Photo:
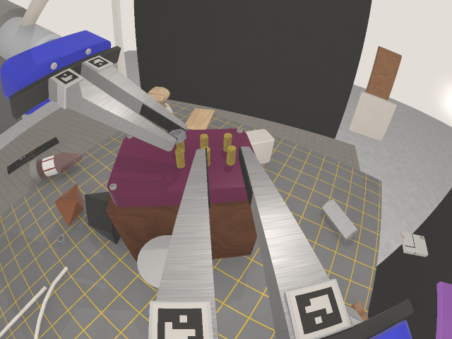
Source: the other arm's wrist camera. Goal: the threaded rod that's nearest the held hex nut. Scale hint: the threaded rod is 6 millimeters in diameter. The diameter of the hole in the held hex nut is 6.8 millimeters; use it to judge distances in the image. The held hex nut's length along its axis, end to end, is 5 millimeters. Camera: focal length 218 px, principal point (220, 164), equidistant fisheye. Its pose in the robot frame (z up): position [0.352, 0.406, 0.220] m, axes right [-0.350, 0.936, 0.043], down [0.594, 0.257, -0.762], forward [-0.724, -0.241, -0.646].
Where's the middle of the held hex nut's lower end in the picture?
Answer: (178, 139)
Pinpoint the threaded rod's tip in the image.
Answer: (179, 150)
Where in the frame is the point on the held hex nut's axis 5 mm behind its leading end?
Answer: (176, 132)
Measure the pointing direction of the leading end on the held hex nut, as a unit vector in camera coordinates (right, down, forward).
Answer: [0.11, 0.81, 0.58]
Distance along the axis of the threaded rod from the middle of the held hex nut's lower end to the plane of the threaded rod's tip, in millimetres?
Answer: 8 mm
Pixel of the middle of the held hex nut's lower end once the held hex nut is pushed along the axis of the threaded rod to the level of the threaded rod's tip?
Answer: (178, 150)
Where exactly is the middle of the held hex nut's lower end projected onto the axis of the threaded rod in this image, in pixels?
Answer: (178, 139)
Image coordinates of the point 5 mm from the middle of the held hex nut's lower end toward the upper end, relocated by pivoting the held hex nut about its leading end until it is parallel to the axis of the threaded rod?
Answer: (177, 133)
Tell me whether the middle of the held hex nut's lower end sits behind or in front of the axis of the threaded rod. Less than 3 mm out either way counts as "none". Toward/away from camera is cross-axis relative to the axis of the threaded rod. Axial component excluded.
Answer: none
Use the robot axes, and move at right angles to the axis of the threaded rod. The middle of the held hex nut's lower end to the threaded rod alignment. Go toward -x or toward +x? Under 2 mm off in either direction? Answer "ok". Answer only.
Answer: ok
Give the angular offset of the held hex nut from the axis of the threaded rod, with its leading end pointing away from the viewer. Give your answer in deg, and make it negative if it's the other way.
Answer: -7
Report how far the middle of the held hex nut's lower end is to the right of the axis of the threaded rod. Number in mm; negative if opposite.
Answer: 0
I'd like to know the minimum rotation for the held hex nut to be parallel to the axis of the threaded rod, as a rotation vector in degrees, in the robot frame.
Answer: [-10, 2, 0]
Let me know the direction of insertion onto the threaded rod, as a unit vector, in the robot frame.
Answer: [0.00, 0.00, -1.00]
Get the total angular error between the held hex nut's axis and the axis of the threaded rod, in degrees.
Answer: 10
